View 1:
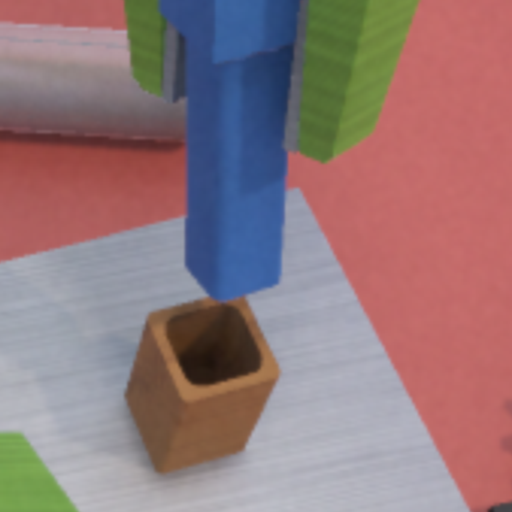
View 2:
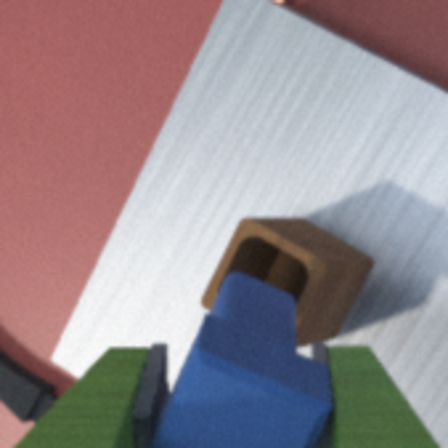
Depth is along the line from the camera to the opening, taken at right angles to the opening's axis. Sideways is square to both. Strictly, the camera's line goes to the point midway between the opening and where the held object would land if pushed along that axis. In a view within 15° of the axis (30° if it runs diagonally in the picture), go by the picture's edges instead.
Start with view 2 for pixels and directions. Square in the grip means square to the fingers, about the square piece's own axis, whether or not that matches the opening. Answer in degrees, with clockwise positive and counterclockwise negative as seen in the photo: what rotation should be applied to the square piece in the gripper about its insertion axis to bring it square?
-24°
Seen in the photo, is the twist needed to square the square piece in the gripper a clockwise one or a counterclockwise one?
It's a counterclockwise twist.
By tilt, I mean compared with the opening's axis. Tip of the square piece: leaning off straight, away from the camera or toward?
Away
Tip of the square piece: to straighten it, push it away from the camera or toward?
Toward
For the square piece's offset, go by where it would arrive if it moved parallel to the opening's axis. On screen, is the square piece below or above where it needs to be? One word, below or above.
below
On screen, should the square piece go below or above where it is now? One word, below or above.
above
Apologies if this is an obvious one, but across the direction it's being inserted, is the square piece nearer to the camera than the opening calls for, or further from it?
nearer
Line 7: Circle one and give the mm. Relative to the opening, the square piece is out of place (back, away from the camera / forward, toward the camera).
Forward, toward the camera, 1.9 mm
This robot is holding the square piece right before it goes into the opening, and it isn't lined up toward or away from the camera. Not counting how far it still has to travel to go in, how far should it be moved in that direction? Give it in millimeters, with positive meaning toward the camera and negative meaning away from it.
-1.9 mm
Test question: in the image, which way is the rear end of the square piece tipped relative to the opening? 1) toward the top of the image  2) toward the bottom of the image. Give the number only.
2
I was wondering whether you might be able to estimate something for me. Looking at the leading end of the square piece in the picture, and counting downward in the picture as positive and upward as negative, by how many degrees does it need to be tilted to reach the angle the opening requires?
+12°
